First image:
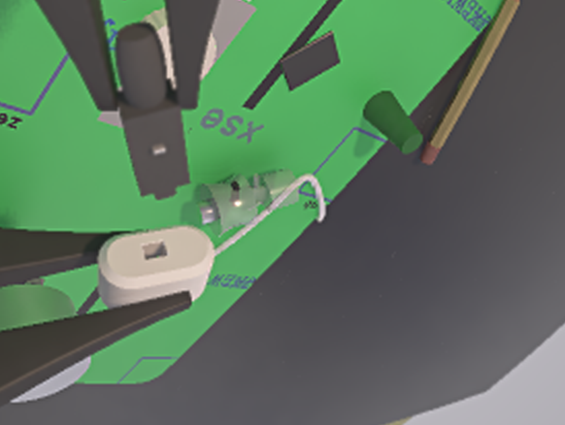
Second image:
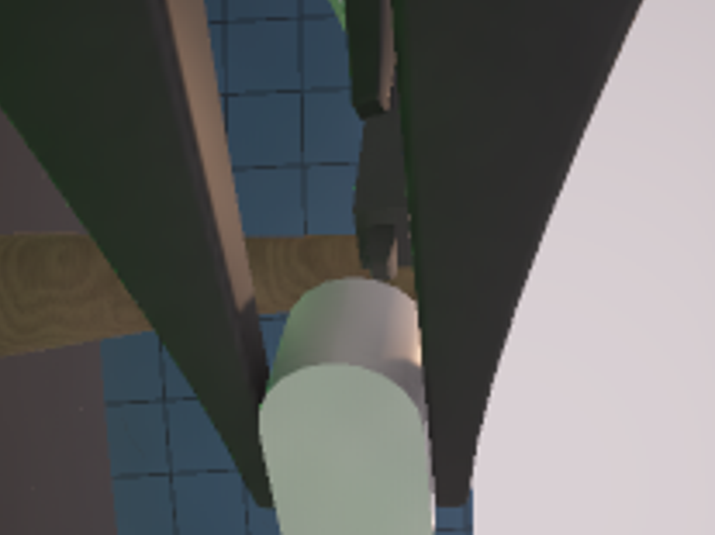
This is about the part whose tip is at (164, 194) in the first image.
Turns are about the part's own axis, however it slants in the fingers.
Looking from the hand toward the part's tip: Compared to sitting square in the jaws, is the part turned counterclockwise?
Yes
